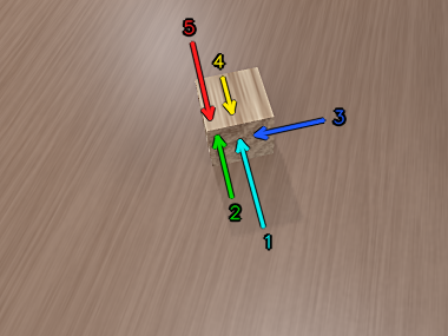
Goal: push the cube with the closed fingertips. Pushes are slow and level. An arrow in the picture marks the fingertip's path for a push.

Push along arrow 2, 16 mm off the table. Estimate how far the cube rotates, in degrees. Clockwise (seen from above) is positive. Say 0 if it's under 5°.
25
